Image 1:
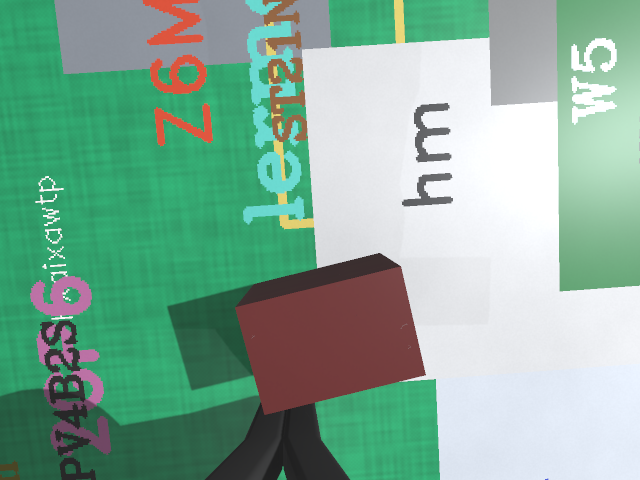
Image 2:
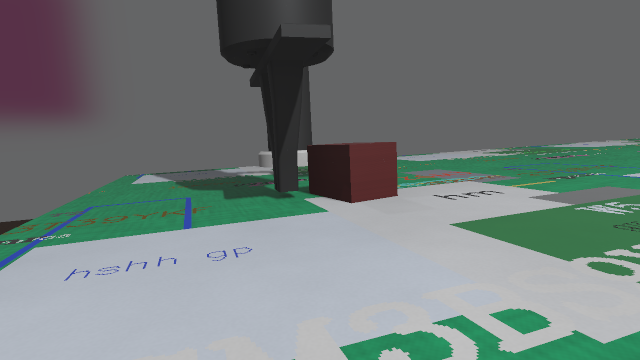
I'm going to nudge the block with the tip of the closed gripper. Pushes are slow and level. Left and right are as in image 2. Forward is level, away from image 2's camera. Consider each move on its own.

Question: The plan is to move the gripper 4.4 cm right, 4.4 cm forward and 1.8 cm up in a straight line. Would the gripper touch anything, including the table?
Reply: Yes.

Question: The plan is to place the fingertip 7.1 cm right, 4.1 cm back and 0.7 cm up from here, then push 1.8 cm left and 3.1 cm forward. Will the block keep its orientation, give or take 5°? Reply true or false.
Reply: false

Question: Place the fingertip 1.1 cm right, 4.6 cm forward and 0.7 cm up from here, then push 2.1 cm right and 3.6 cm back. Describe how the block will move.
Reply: It slides along with almost no turn.

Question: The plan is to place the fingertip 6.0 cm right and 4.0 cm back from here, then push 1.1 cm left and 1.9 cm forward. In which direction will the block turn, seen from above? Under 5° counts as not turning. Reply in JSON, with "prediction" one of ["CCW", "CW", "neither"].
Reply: {"prediction": "neither"}

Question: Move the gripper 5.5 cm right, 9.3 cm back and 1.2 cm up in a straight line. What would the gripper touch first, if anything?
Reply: Nothing

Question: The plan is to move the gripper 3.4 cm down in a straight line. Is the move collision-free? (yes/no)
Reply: no

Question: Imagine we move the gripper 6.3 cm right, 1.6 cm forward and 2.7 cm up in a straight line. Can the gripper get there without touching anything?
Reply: No
